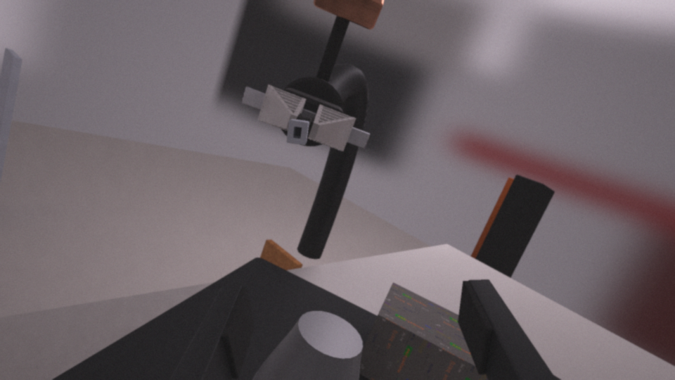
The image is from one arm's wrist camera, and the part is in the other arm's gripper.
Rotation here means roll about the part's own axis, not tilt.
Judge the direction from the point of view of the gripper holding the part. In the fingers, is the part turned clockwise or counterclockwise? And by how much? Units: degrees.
Clockwise, 12°

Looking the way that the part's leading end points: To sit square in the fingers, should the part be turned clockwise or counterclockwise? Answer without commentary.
Counterclockwise

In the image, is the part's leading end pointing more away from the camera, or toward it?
Toward

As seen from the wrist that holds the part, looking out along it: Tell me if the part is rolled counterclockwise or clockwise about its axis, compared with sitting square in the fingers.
Clockwise
